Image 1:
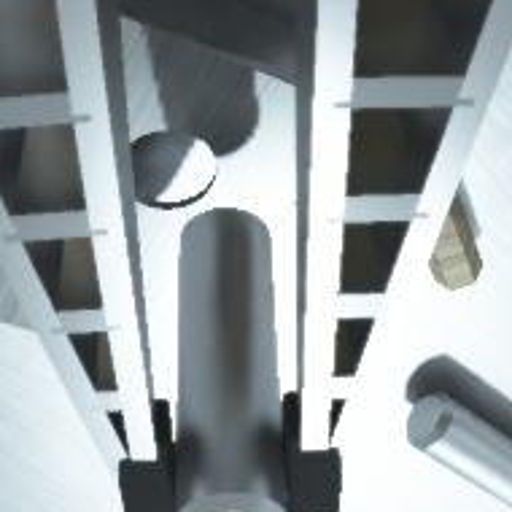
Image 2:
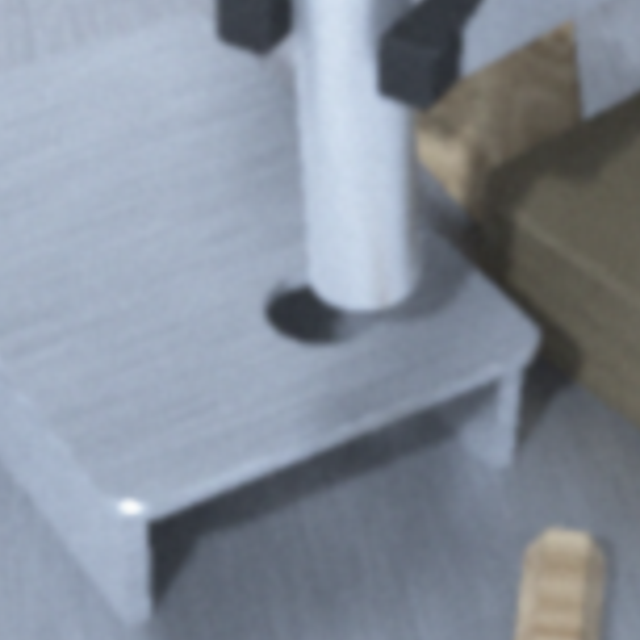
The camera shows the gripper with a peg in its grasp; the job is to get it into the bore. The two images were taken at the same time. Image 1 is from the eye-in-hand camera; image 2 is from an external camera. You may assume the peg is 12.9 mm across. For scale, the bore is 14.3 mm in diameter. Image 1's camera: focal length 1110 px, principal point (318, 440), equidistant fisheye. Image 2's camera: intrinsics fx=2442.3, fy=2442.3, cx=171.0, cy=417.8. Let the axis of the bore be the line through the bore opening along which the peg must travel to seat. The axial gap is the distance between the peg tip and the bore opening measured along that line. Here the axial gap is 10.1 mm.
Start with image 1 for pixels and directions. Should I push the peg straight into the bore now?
No. Tilt the peg's tail end 5 degrees to the near side, pivoting on its tip. Move the peg 8.1 mm left and 3.6 mm to the near side. Then guide it straight in.
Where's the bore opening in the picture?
(167, 171)
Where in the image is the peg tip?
(225, 232)
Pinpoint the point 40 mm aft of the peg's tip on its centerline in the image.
(230, 472)
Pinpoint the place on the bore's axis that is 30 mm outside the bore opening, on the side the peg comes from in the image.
(165, 312)
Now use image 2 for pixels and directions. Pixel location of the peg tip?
(365, 282)
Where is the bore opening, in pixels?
(321, 308)
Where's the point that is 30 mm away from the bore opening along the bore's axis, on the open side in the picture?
(326, 107)
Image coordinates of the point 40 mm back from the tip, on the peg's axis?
(353, 7)
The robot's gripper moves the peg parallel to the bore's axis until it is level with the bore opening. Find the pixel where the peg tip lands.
(362, 347)
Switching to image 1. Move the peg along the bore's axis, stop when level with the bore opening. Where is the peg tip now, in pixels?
(223, 189)
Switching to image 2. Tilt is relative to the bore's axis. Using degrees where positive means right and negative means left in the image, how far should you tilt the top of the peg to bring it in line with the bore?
4°
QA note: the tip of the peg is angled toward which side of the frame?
Right
